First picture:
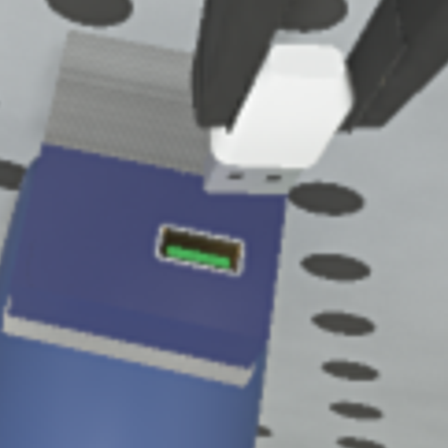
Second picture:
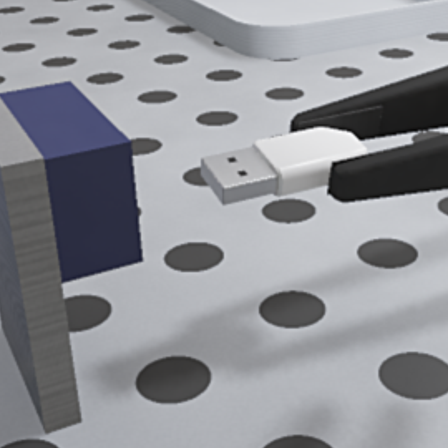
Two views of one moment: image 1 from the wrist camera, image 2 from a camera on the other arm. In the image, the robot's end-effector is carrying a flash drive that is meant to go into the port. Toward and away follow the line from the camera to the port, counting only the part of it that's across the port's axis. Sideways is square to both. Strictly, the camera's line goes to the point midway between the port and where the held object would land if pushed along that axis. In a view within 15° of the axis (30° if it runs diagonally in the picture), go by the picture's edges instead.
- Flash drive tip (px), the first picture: (244, 179)
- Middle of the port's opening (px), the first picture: (200, 249)
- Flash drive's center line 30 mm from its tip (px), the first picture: (297, 79)
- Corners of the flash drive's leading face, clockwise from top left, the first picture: (202, 163), (285, 167), (287, 195), (203, 191)
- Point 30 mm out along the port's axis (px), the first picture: (235, 168)
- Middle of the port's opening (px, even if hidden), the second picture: (116, 177)
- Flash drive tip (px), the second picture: (211, 181)
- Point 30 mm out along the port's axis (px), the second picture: (253, 146)
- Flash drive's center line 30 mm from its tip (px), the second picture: (338, 152)
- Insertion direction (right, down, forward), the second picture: [-0.89, 0.21, -0.41]
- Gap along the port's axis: 18.9 mm
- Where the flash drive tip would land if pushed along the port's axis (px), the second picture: (123, 202)
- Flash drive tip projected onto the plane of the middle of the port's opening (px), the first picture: (222, 229)
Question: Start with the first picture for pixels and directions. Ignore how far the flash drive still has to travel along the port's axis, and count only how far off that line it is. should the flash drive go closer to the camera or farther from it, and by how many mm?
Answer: closer to the camera, 4.7 mm
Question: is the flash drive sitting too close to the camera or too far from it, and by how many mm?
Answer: too far from the camera, 4.7 mm
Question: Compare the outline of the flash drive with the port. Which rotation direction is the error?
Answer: Counterclockwise
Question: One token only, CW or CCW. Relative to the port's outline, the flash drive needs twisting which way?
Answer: CW
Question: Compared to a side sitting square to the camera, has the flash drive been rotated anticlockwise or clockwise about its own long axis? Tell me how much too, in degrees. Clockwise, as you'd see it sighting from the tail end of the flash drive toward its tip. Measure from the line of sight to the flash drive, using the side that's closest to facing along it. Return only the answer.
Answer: Anticlockwise, 28 deg
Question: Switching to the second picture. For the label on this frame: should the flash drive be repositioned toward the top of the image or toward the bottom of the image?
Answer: Top
